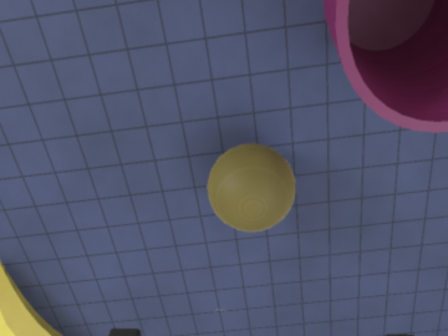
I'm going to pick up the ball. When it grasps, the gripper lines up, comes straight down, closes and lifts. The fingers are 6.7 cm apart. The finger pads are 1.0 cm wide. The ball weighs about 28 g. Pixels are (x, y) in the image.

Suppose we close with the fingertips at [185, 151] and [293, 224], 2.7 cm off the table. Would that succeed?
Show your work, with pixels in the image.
Way in: clear.
The fingers overlap it by 1.8 cm from their tips.
Width at the pads: 4.3 cm
Once gripped, the pads press on it about 10° from head-on.
Weight: about 28 g
Center of mass: [251, 188], 0.2 cm horizontally from the middle of where it's gripped
The pads can hold that.
Answer: Yes.
